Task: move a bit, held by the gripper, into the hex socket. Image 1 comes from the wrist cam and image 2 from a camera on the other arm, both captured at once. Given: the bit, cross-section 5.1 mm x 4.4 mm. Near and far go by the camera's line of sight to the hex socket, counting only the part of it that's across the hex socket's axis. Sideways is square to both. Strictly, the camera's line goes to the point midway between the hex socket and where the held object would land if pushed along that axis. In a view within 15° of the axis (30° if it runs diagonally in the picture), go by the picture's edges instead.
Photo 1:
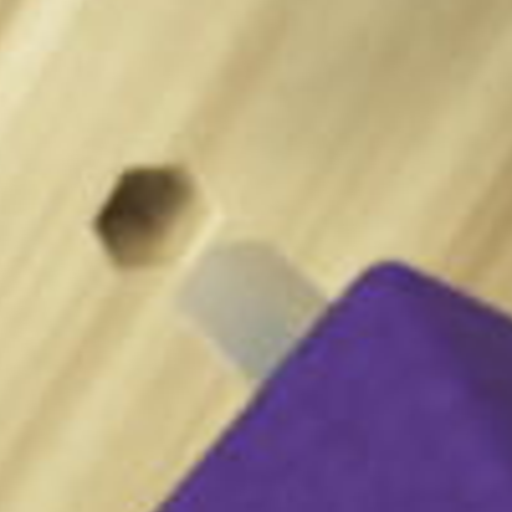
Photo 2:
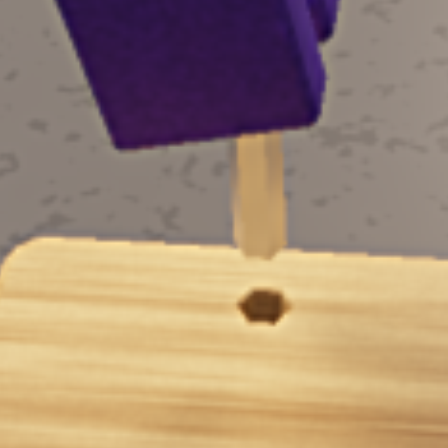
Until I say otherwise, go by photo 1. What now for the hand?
It's lined up and straight, so guide it straight in.
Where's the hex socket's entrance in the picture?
[156, 218]
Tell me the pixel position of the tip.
[228, 289]
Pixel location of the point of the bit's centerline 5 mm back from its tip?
[278, 337]
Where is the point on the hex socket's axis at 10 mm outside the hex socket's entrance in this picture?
[248, 306]
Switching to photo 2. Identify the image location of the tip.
[260, 246]
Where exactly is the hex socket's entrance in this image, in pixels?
[264, 305]
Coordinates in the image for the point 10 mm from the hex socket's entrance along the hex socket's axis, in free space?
[260, 231]
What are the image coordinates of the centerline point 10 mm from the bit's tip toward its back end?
[255, 165]
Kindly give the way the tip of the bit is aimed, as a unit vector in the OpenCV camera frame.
[0.03, 0.68, 0.73]
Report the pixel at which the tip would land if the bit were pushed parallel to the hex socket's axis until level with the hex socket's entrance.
[263, 305]
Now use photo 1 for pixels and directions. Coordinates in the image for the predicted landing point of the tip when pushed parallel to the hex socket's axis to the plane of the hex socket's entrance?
[155, 219]
